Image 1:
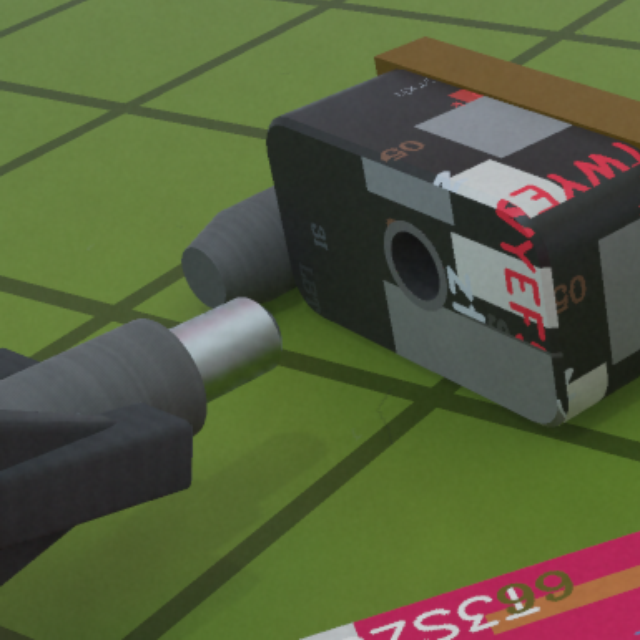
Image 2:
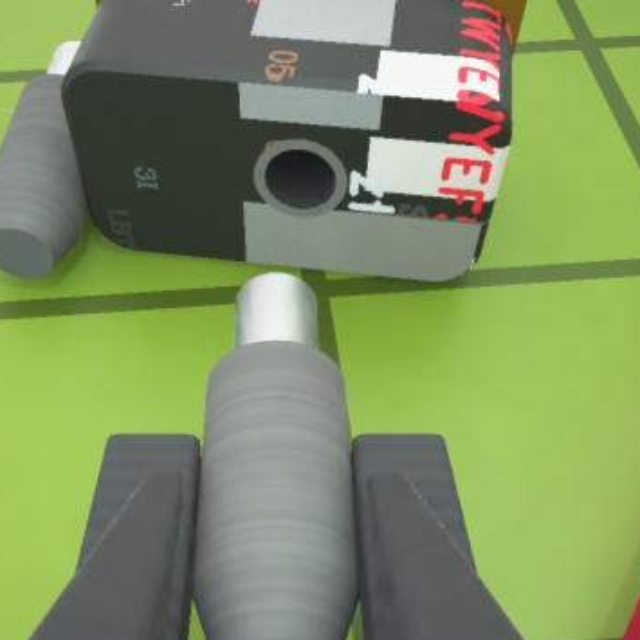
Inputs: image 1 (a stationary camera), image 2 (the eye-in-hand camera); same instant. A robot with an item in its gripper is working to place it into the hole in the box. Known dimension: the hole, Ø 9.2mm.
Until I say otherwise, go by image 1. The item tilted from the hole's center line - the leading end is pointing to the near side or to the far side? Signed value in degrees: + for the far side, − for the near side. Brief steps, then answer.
If it were straight, the item would be seen about 65° from end-on
It's seen about 55° from end-on
Its back end leans 65 - 55 = 10° to the near side, so its leading end points to the far side
So: 10
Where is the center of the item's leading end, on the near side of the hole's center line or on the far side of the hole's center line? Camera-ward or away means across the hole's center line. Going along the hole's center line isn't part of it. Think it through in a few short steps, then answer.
Image 1: leading end at [262, 330], hole at [415, 266]
Image 2: leading end at [276, 297], hole at [300, 180]
Let g be the gap along the axis, d the offset away from image 1's camera, and s the offset downward in image 1
s ≈ -1.2 mm
In image 1 it looks 18.4 mm out along the axis: 0.87 g + 0.5 d = 18.4
In image 2 it looks 0.0 mm across the axis (right is positive): -0.77 d + 0.64 s = 0.0
Solving: g = 21.7 mm, d = -1.0 mm
So: Near side
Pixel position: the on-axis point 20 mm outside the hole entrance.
[277, 334]
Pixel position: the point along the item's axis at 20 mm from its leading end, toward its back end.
[116, 401]
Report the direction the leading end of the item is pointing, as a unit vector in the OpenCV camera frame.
[0.57, -0.33, 0.75]
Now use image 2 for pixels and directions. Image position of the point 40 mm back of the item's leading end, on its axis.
[276, 627]
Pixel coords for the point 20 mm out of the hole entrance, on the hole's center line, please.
[276, 295]
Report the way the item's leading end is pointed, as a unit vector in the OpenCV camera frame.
[0.00, -0.79, 0.62]
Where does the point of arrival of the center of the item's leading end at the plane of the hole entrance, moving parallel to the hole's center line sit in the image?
[302, 170]
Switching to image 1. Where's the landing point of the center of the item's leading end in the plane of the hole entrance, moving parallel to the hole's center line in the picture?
[414, 255]
